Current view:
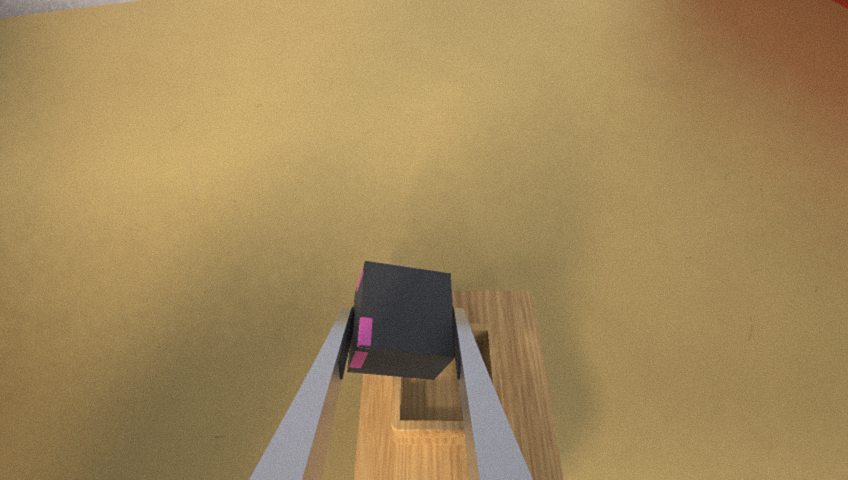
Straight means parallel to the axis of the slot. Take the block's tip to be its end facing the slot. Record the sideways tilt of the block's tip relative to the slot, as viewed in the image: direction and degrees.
Left, 17°
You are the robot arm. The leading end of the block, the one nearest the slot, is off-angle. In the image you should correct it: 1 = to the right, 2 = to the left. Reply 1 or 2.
1
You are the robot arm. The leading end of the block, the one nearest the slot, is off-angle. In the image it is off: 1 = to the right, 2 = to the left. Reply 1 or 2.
2
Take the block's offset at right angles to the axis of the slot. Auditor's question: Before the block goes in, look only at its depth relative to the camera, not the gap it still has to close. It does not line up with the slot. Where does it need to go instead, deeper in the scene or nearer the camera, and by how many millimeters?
Nearer the camera, 12 mm
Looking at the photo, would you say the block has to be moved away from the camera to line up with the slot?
No
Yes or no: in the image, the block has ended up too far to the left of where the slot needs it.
Yes
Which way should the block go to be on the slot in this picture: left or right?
right
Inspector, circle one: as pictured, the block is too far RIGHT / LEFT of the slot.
Left
